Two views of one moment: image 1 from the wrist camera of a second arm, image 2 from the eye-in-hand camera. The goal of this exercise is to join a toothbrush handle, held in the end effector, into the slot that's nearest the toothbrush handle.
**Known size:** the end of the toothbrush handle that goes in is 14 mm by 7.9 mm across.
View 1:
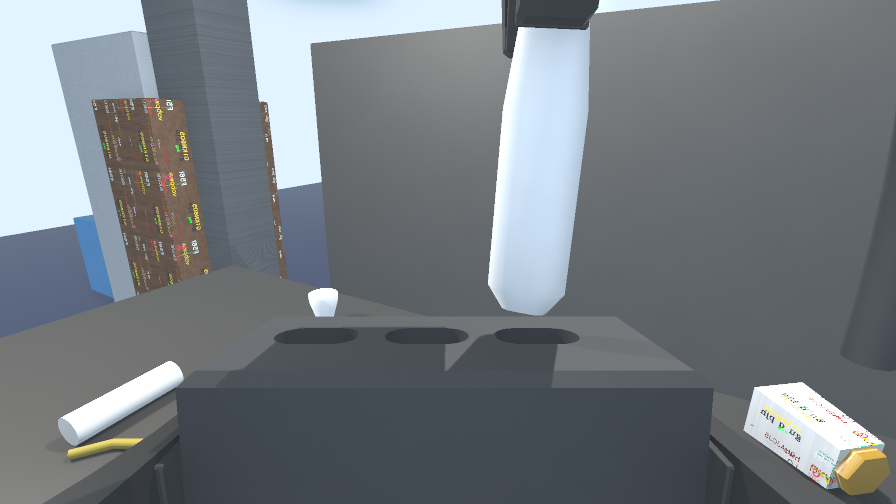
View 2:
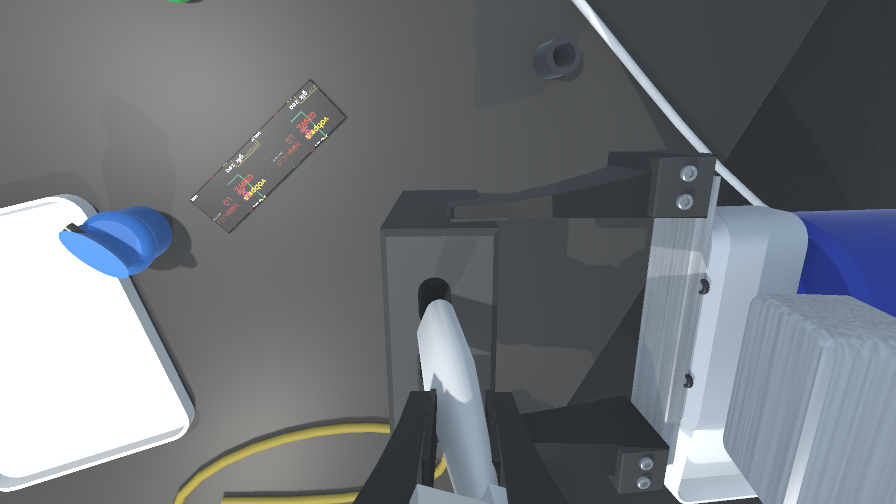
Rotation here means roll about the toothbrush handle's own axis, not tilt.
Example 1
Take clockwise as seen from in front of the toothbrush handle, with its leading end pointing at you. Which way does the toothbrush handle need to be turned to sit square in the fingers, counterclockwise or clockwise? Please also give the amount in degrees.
Clockwise, 22.6 deg

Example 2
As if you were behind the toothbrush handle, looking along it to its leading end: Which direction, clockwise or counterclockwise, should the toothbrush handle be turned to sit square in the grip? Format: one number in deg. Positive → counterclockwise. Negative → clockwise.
22.6

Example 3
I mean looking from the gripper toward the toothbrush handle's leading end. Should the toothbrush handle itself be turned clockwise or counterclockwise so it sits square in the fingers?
Counterclockwise

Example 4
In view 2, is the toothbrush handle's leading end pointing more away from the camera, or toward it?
Away
